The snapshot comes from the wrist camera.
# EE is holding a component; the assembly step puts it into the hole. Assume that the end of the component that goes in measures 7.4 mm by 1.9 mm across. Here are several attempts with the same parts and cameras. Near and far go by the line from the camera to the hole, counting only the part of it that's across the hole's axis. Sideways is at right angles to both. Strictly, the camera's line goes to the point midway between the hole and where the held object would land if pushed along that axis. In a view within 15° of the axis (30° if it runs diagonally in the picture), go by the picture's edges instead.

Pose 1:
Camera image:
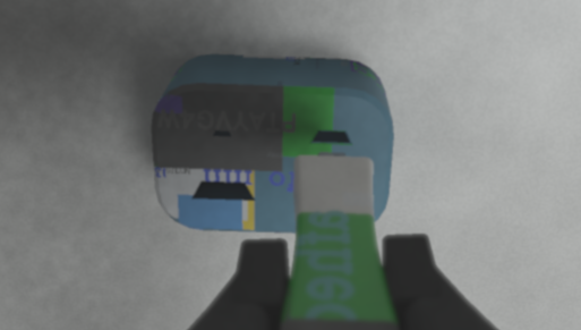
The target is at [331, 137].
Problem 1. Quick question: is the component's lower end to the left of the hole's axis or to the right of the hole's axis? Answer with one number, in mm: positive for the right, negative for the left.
0.0

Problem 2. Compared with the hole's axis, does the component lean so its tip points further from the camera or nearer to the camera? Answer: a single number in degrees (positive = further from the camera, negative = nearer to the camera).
0.0

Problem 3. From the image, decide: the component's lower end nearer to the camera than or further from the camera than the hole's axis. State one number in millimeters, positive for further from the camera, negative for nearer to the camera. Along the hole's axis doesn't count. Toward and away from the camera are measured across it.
0.1

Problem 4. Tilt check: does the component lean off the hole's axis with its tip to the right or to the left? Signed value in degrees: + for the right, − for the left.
0.0
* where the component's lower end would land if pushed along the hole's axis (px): [331, 137]

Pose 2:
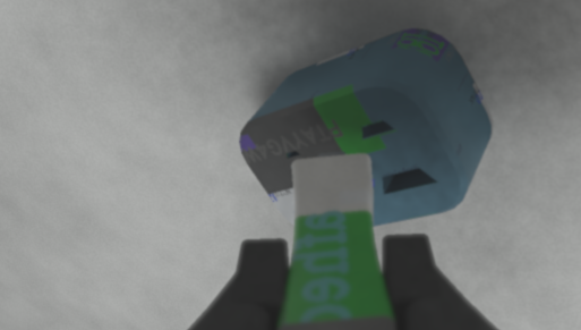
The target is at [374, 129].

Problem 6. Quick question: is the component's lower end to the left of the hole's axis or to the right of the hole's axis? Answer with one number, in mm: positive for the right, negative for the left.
-4.6

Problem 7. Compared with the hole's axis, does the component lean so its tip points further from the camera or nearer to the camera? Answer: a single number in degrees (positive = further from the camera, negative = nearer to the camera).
24.6

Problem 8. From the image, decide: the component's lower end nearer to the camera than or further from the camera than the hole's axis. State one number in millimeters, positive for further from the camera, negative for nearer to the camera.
3.8

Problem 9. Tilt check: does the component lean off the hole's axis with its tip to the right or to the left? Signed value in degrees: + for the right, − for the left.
-14.4
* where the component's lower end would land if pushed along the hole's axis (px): [350, 129]

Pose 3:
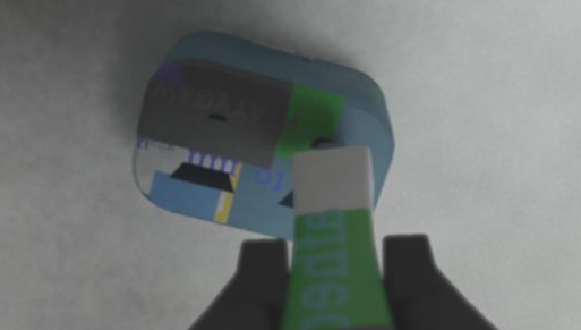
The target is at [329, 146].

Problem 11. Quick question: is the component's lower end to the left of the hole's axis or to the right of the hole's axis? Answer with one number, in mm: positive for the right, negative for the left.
0.5

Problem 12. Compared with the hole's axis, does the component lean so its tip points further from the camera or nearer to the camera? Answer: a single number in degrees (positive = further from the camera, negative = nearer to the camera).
-3.2

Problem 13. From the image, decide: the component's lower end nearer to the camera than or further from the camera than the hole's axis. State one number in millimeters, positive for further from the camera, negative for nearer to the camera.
-1.3

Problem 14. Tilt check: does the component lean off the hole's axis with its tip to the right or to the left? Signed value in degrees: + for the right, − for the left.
0.0
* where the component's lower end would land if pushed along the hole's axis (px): [331, 141]

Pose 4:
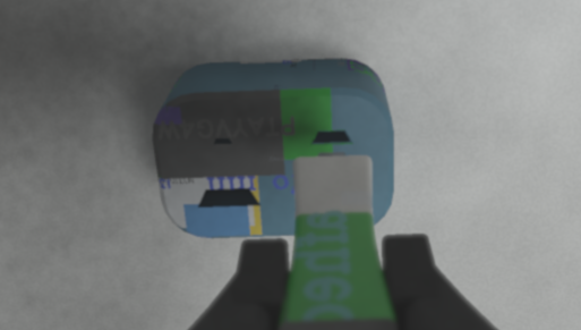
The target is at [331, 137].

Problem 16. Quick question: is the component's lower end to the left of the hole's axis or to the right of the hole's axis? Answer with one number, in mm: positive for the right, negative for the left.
0.0

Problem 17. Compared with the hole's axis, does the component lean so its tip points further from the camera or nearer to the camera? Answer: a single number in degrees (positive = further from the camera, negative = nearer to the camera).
0.0

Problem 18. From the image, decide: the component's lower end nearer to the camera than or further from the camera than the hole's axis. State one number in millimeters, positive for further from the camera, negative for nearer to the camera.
0.0

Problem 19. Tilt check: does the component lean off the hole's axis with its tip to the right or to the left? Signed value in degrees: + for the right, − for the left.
0.0
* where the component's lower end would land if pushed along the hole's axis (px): [331, 137]

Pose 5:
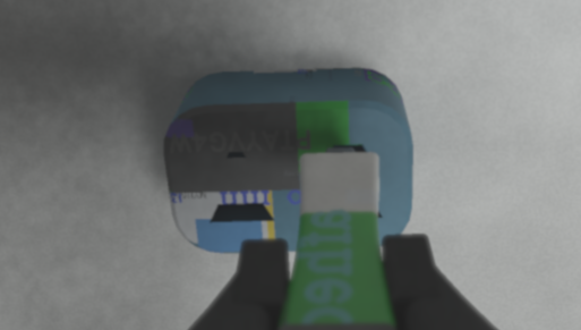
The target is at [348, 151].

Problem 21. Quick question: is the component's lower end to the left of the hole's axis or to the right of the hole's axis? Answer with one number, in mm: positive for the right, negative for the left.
-1.8

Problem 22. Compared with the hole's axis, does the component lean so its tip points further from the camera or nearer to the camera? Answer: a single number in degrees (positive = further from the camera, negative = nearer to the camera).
-0.8

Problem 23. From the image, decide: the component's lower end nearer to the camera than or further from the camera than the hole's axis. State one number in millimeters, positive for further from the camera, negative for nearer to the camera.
-1.8

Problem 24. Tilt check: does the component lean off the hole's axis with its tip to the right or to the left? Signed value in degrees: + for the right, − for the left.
1.1
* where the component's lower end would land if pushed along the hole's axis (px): [339, 144]

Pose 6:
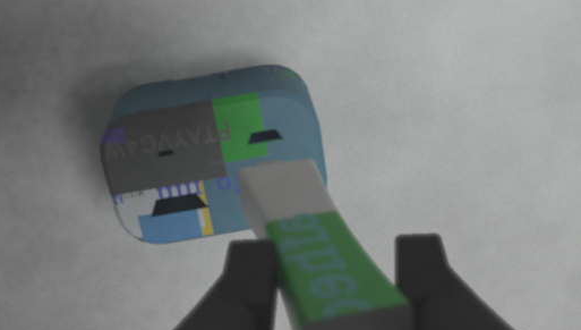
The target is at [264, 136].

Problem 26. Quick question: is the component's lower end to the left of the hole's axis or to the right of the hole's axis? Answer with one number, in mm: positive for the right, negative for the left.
-0.3

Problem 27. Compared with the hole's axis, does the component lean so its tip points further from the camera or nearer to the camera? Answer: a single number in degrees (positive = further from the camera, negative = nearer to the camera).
0.2

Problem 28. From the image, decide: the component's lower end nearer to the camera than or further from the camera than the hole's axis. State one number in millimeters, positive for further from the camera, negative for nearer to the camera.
-4.8

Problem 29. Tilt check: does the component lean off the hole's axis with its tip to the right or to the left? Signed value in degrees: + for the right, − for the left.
-8.0
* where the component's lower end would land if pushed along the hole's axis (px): [260, 119]
